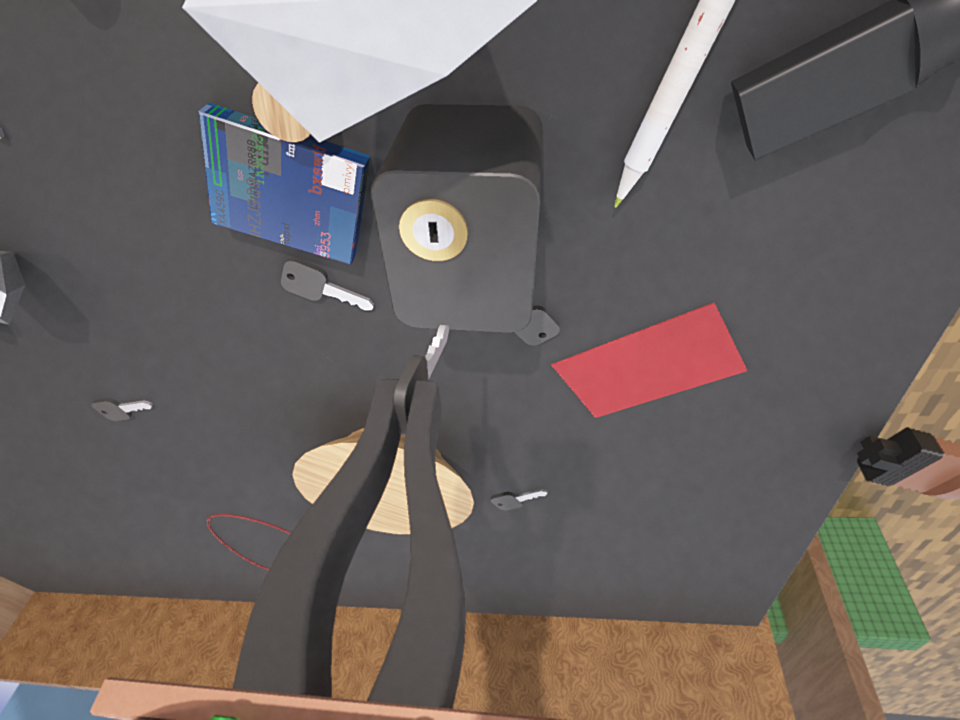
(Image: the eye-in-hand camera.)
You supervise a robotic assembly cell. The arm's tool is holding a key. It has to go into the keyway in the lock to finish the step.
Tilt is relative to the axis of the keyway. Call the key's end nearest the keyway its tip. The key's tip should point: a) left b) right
a

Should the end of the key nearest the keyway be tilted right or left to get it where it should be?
left

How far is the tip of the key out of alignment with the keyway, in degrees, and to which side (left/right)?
9 degrees, right

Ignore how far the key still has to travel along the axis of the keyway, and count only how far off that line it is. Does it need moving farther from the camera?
No.

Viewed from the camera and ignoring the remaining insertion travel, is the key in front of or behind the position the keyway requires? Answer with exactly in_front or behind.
behind

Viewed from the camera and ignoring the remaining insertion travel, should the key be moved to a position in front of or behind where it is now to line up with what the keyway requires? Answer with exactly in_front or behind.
in_front

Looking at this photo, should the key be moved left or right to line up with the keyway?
It should be moved left.

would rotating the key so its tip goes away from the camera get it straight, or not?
no

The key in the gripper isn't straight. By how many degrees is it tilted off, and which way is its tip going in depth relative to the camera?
4°, tip away from the camera
